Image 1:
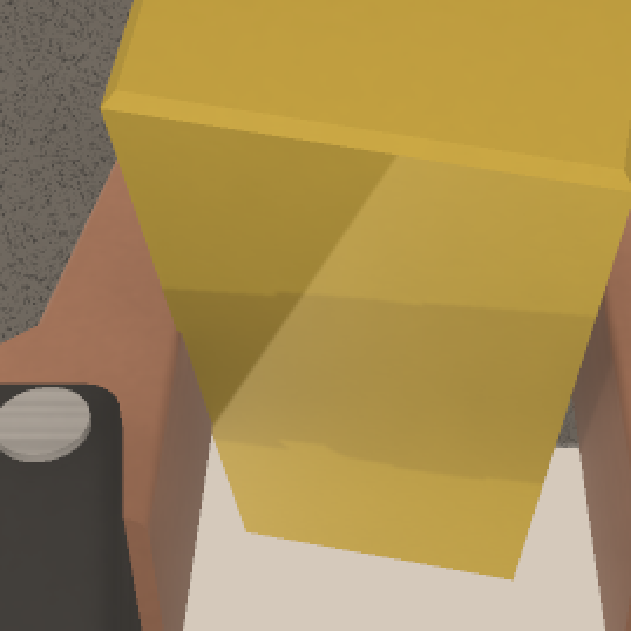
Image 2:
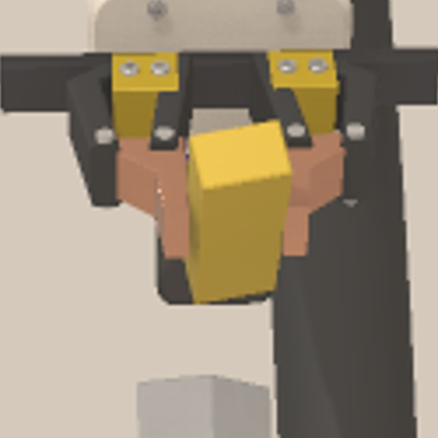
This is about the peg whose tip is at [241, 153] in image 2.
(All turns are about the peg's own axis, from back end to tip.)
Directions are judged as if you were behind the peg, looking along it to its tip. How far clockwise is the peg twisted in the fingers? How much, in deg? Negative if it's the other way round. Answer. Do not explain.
10
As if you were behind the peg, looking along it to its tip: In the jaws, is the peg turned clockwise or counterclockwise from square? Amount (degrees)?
10° clockwise
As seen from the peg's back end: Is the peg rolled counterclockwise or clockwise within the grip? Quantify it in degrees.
10° clockwise
